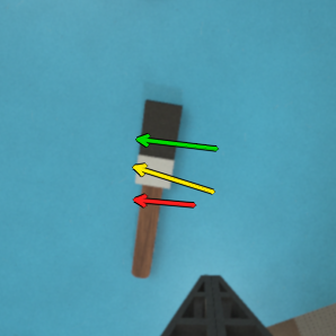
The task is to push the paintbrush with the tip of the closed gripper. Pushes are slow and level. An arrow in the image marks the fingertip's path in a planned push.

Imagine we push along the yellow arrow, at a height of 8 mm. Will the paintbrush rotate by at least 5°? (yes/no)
yes

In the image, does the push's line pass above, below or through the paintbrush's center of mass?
Above it

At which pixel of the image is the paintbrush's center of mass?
(152, 187)

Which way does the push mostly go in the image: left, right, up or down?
left

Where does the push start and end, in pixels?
From (212, 191) to (135, 167)
